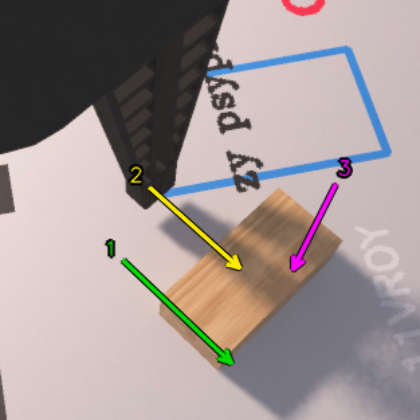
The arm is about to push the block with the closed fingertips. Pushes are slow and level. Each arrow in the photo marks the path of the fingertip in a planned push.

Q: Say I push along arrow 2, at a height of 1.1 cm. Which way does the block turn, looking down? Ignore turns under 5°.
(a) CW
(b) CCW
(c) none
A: c
